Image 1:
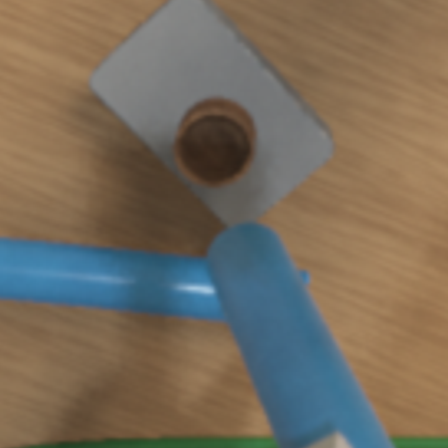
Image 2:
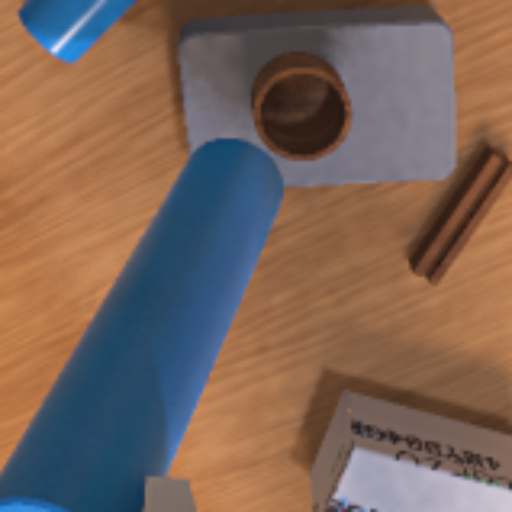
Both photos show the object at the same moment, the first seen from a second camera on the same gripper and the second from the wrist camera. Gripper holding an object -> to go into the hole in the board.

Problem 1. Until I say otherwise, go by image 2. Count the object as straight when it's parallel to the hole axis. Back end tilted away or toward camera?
away
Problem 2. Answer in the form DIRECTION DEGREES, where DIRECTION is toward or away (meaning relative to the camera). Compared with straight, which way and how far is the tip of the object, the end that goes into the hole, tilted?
toward 4
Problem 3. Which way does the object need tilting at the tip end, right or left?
Left
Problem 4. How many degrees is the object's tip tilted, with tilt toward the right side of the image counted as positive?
14°
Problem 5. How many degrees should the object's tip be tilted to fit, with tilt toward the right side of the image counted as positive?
-14°
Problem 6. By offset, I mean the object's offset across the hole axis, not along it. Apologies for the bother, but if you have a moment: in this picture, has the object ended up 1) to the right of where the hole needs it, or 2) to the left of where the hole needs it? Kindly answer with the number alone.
2
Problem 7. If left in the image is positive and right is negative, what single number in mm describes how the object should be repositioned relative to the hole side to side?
-16 mm
